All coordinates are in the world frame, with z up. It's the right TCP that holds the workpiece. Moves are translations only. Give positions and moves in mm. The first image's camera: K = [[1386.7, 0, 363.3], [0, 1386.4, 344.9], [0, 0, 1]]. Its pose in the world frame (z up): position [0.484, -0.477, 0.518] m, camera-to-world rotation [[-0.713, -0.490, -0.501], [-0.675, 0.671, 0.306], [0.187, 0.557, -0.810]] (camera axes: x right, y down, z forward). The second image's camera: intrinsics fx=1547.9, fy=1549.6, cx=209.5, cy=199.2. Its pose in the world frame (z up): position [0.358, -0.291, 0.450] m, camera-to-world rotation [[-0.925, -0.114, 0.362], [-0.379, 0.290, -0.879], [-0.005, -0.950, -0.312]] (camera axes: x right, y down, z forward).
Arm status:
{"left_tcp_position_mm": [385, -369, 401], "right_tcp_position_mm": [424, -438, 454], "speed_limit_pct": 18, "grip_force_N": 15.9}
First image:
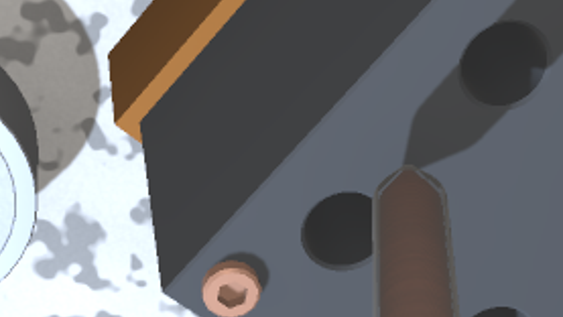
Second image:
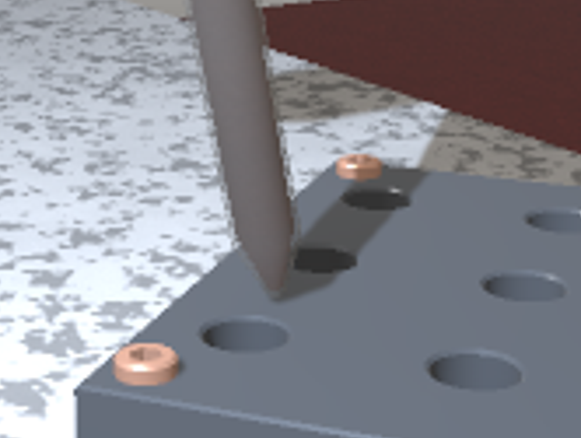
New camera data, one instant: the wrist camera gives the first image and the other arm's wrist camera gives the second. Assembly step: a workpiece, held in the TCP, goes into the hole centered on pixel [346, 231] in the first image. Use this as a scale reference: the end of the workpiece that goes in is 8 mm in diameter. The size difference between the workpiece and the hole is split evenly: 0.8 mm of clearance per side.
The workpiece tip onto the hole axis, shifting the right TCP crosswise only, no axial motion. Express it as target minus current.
[0, 10, 0]

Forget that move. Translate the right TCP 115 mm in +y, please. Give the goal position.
[424, -323, 454]
